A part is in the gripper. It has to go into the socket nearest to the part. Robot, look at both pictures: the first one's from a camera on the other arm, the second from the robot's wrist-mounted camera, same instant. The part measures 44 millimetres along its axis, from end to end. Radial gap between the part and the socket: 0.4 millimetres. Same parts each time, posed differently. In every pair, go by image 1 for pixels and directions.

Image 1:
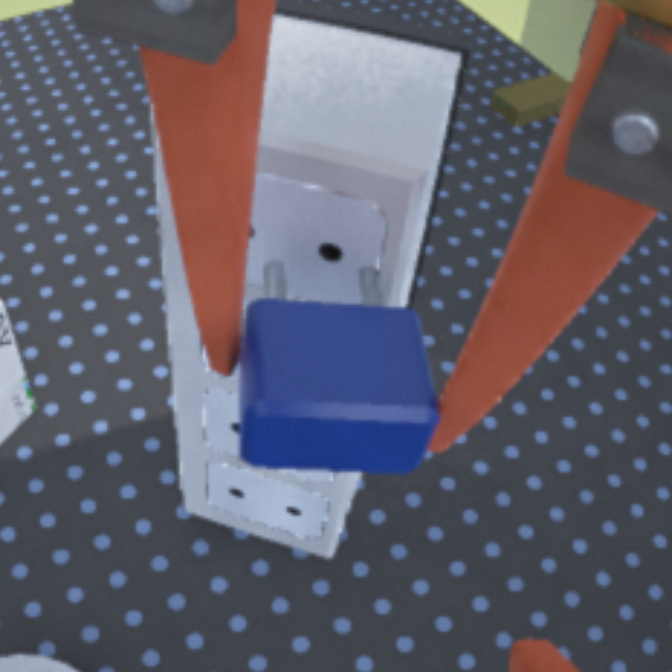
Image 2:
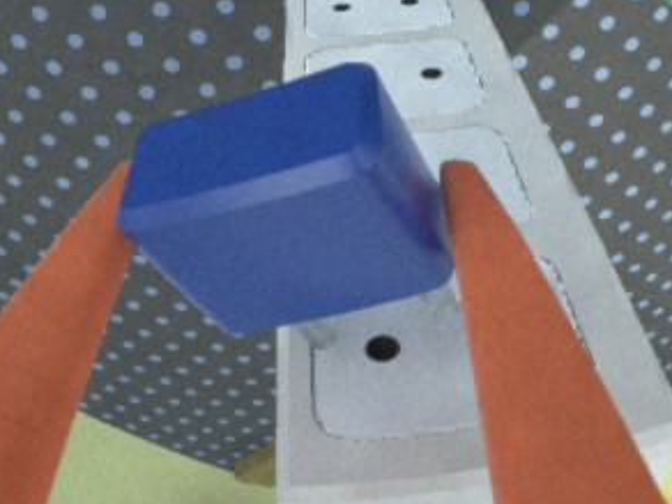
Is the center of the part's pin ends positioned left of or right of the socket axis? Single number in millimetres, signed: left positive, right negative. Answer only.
-8.9

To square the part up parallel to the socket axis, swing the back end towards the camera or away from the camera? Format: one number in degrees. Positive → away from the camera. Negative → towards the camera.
10
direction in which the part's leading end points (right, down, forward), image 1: [0.01, -0.67, 0.74]

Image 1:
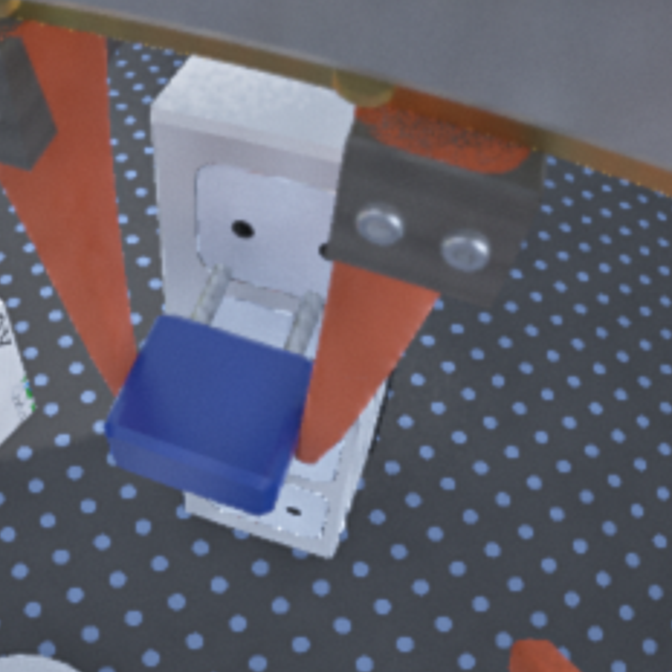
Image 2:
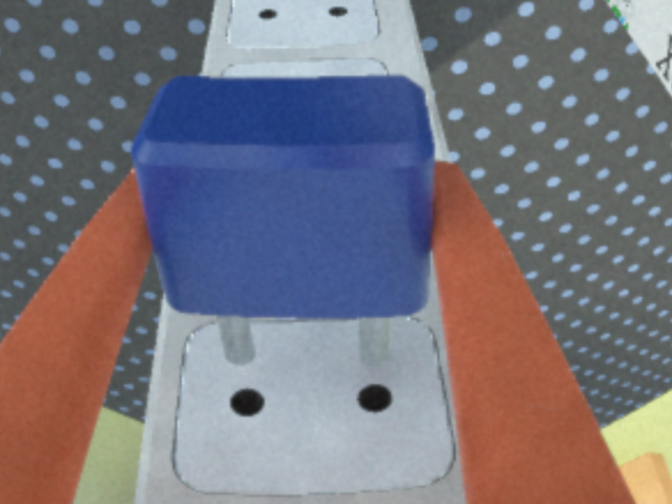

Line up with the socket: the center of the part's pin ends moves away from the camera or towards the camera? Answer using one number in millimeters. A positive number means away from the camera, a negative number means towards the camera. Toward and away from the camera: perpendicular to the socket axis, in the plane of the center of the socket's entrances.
-2.4

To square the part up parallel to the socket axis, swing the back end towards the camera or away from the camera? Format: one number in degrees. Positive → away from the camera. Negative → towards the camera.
-8
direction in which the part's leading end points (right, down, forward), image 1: [0.35, -0.78, 0.52]

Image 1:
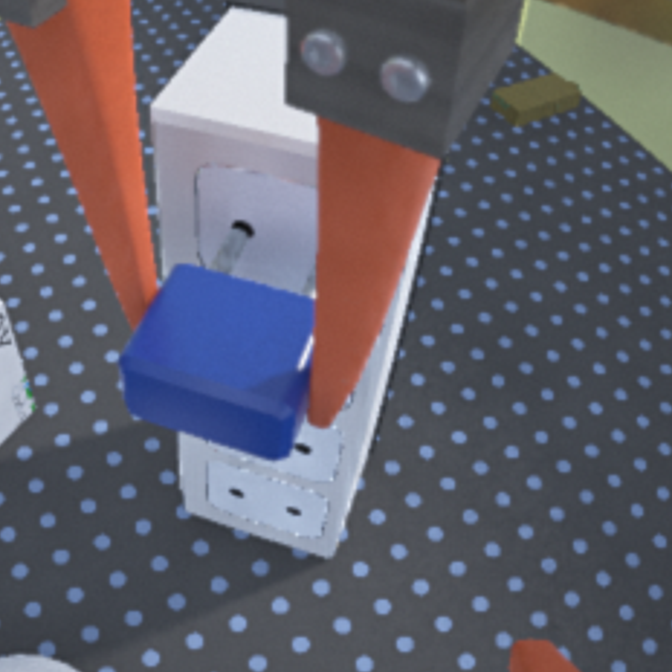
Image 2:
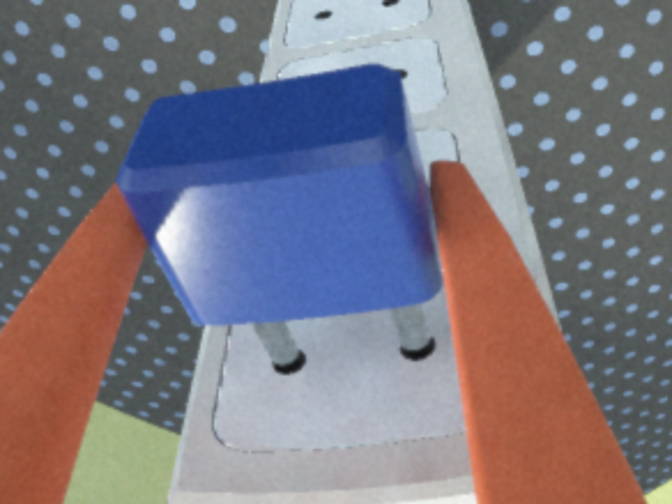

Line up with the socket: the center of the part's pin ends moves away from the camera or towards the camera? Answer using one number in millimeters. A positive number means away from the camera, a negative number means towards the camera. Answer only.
0.3

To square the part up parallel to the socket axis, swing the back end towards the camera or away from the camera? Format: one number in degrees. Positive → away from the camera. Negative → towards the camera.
0
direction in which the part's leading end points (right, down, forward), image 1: [0.35, -0.69, 0.63]

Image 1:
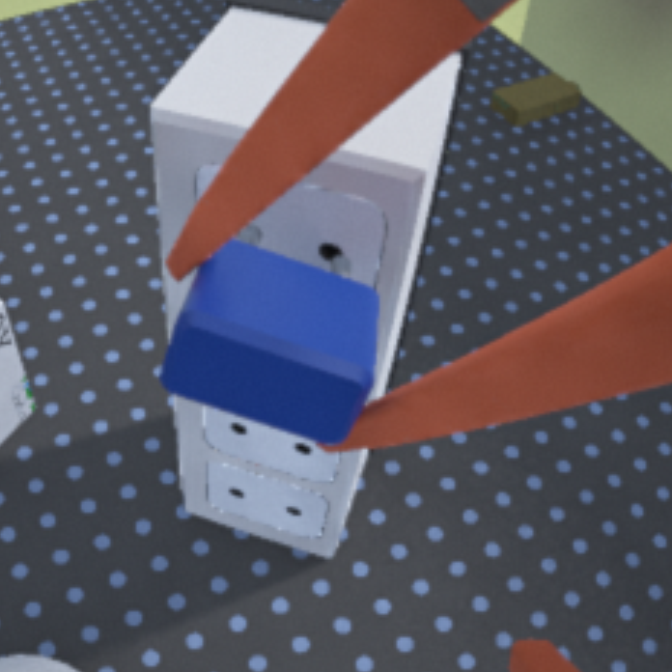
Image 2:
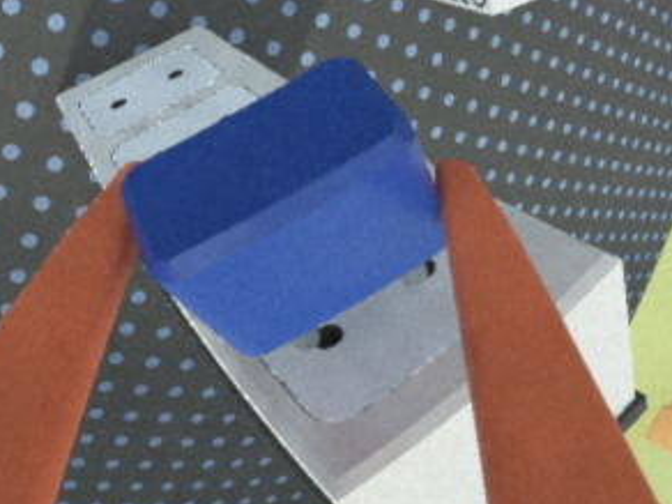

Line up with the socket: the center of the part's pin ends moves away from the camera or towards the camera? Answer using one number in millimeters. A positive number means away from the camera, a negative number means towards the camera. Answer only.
3.5

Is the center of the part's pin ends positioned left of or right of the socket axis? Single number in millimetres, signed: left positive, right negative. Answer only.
-2.6

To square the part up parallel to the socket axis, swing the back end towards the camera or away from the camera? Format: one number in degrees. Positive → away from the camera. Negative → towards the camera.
16
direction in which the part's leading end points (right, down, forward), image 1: [0.19, -0.54, 0.82]
